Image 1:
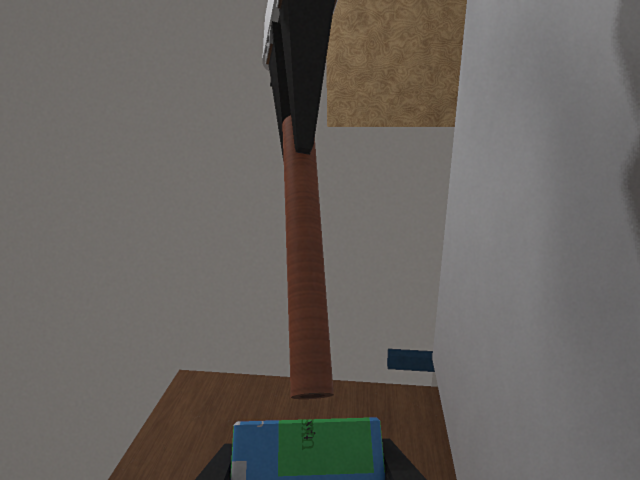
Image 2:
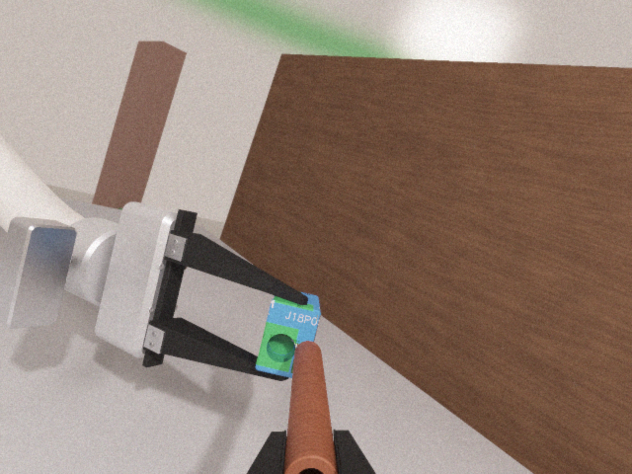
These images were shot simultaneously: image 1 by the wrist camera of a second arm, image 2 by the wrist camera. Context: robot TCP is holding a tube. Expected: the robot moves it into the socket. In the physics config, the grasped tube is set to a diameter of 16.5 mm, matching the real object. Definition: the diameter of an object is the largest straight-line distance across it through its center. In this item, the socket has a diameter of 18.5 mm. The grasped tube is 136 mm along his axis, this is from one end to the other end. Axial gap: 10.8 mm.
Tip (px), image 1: (312, 396)
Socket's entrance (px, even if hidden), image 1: (323, 422)
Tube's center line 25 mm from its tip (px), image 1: (308, 331)
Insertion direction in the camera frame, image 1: [0.03, 0.89, -0.46]
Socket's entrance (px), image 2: (281, 348)
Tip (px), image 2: (308, 354)
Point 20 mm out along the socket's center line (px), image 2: (278, 358)
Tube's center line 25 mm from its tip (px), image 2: (308, 367)
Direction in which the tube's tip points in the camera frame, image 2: [-0.02, -0.01, 1.00]
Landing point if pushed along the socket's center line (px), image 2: (308, 349)
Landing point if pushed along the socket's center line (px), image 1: (312, 426)

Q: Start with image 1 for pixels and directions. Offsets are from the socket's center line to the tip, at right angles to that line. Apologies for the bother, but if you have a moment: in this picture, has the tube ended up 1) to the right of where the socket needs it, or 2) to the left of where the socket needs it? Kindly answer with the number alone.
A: 2

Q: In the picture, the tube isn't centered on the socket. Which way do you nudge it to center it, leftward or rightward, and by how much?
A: Rightward, 4 mm

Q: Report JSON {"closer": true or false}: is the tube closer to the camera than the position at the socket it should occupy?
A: {"closer": false}

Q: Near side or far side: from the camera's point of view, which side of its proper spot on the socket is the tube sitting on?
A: Far side

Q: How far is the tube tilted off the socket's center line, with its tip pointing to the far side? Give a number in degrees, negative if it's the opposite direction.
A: +0.3

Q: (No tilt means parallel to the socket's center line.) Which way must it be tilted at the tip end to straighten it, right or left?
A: left

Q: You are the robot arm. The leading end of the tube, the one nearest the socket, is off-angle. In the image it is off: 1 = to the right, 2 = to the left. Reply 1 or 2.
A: 1
